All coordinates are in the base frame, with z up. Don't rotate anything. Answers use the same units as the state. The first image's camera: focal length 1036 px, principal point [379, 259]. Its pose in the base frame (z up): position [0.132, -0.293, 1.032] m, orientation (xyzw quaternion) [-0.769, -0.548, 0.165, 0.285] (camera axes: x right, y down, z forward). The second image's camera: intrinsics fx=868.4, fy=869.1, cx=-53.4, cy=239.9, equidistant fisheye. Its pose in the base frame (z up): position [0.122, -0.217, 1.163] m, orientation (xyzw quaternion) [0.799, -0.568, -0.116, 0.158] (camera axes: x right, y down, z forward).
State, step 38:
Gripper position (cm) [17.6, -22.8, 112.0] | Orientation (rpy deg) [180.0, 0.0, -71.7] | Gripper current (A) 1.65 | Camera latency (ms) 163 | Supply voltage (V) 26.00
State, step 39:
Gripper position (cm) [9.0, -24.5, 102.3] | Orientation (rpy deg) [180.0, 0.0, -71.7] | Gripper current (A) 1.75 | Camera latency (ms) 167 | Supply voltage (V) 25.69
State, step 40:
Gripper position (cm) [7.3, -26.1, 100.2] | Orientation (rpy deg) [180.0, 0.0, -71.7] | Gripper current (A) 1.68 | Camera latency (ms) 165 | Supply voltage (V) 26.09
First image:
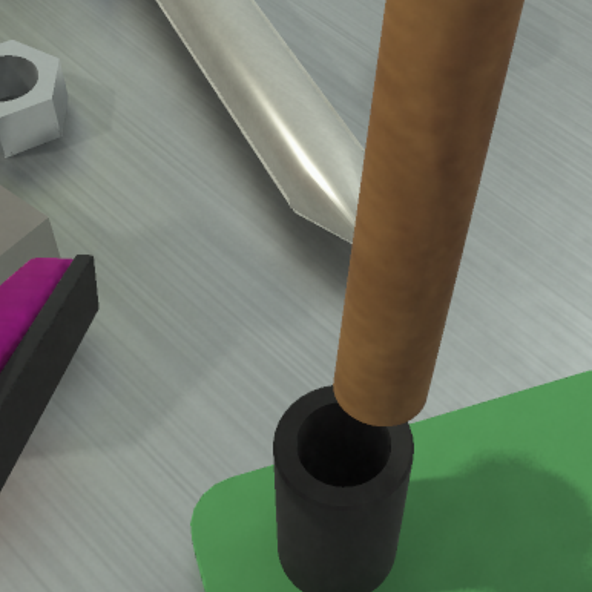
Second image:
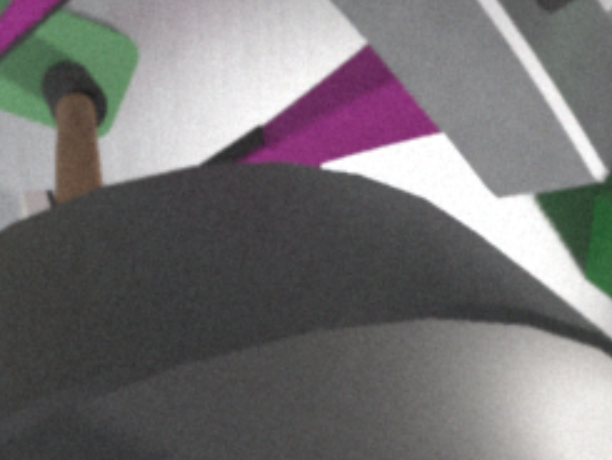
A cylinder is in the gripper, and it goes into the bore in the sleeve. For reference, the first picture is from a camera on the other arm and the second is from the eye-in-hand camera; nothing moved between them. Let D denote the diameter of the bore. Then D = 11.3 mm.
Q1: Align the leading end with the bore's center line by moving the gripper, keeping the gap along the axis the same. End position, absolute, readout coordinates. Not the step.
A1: [7.2, -26.5, 100.2]

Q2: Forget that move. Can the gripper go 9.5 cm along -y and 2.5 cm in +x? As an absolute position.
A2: [9.8, -35.6, 100.2]

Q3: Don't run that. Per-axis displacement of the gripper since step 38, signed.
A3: [-10.3, -3.3, -11.8]
